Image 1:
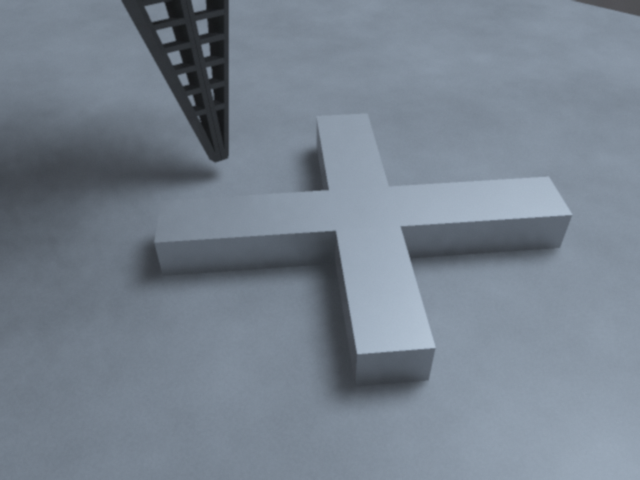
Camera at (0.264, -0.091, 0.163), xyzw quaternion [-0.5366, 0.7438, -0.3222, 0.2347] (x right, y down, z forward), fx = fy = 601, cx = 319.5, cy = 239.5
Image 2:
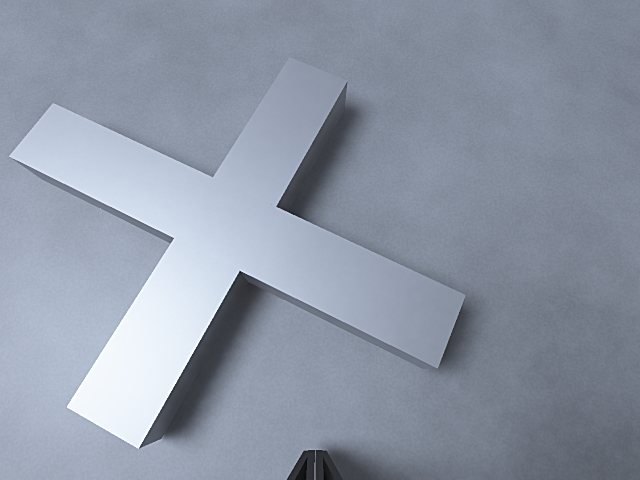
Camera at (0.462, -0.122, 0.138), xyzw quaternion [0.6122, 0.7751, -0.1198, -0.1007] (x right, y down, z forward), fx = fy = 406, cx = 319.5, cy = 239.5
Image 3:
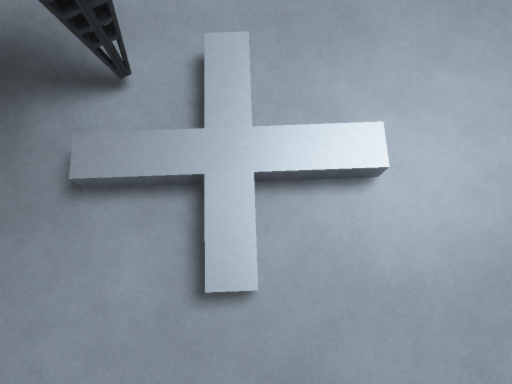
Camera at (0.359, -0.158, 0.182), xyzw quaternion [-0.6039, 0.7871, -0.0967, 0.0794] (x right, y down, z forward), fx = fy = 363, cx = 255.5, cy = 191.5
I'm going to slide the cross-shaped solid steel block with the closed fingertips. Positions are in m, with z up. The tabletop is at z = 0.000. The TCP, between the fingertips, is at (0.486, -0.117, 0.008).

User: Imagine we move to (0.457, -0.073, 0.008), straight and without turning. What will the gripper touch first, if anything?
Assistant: Nothing
